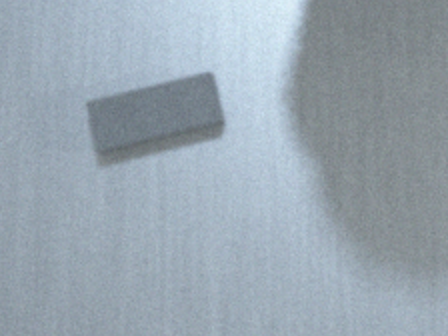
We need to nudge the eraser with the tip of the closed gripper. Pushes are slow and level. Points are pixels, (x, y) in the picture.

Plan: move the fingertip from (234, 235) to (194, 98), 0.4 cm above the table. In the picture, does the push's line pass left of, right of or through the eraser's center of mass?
Right of it

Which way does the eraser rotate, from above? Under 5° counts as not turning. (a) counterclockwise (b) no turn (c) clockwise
a
